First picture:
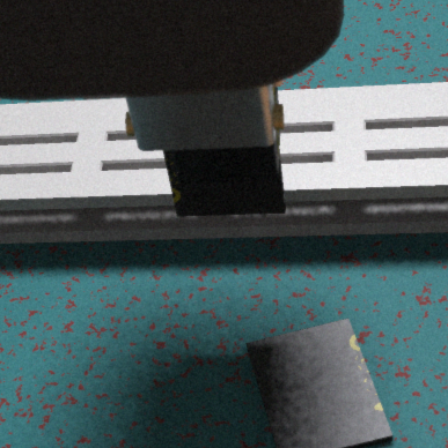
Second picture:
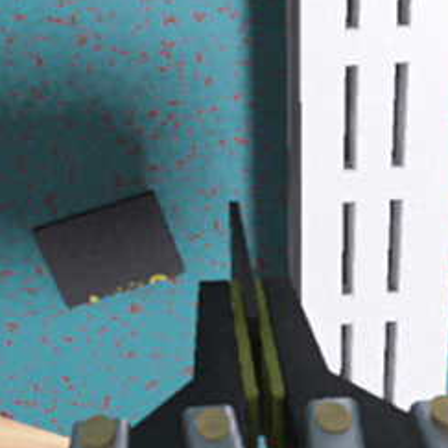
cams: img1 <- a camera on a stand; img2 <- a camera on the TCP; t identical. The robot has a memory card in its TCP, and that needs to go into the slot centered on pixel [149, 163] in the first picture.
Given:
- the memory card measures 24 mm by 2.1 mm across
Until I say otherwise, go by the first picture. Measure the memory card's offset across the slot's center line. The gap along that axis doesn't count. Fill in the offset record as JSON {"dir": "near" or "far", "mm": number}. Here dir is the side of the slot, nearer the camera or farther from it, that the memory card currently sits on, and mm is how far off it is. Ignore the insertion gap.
{"dir": "near", "mm": 30.7}

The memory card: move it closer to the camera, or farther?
Farther

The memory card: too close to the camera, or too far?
Too close

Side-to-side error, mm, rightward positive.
16.4 mm

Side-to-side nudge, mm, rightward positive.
-16.4 mm

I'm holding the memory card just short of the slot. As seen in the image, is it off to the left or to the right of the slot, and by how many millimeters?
To the right, 16.4 mm
